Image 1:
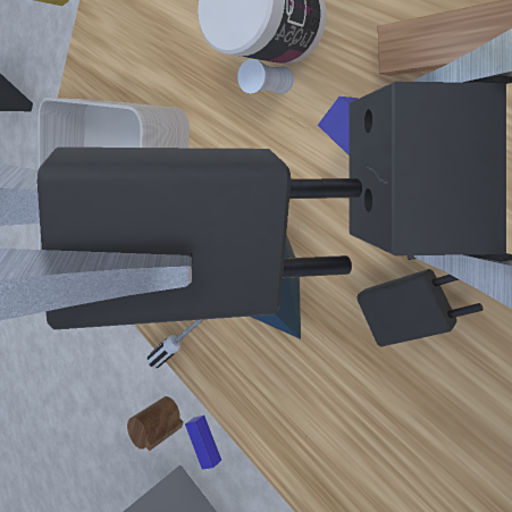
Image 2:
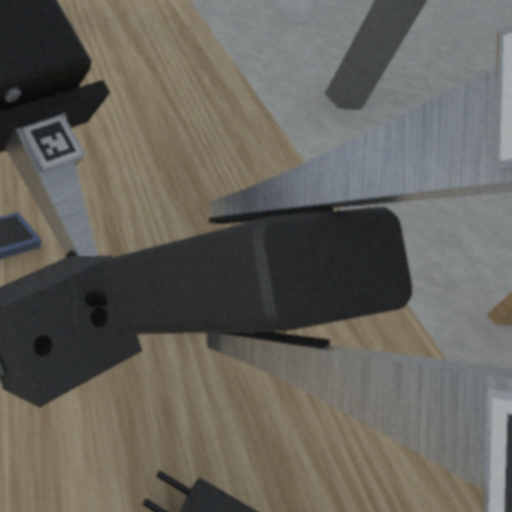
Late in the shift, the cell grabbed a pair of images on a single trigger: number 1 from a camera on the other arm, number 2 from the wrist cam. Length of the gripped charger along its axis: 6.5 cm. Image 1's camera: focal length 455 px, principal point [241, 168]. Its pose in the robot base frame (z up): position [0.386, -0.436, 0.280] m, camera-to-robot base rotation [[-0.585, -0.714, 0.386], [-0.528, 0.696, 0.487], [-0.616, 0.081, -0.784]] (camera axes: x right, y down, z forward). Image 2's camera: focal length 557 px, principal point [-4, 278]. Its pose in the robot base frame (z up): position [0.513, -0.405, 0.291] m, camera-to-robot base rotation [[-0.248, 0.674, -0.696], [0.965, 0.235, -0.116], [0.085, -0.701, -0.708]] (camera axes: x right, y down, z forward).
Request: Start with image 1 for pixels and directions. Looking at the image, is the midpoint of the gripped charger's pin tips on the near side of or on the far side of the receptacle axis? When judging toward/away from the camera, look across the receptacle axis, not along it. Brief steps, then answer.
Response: Image 1: tip at [353, 227], receptacle at [368, 160]
Image 2: tip at [121, 295], receptacle at [71, 331]
Let g be the gap along the axis, d the offset away from image 1's camera, and s the offset downward in image 1
s ≈ 15.6 mm
In image 1 it looks 3.1 mm out along the axis: 0.94 g + 0.33 d - 0.02 s = 3.1
In image 2 it looks -12.4 mm across the axis (down is positive): 0.8 d - 0.61 s = -12.4
Solving: g = 4.9 mm, d = -3.6 mm
Answer: Near side
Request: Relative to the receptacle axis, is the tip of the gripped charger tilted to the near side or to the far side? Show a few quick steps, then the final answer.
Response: If it were straight, the gripped charger would be seen about 72° from end-on
It's seen about 65° from end-on
Its rear end leans 72 - 65 = 7° to the near side, so its tip points to the far side
Answer: Far side
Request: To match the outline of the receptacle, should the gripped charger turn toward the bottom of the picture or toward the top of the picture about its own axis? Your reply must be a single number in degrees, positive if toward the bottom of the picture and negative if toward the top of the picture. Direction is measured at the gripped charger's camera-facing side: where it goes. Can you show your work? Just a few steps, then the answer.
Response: Across its tip, its midline runs from [348, 272] to [360, 179]
Matched to the receptacle, that would run from [353, 277] to [353, 176]
So it's rolled about 16° toward the bottom of the picture
Answer: -16
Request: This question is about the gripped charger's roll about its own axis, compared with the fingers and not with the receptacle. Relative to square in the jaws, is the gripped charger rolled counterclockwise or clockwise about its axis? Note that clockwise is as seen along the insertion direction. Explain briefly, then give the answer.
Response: Across its tip, its midline runs from [348, 272] to [360, 179]
Square in the fingers, that would run from [345, 269] to [362, 181]
So it's rolled about 7° counterclockwise
Answer: Counterclockwise
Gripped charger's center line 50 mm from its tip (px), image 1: [129, 234]
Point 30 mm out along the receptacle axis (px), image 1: [243, 160]
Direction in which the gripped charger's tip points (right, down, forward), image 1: [0.98, 0.00, 0.20]
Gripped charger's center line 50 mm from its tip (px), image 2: [267, 274]
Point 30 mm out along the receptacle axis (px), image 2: [141, 345]
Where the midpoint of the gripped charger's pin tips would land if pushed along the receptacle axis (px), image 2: [110, 294]
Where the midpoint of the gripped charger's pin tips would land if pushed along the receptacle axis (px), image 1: [375, 227]
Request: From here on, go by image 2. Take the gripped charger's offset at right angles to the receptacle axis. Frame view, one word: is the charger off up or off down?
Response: up
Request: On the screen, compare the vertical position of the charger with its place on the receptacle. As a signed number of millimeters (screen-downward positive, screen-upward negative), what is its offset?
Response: -11.6 mm
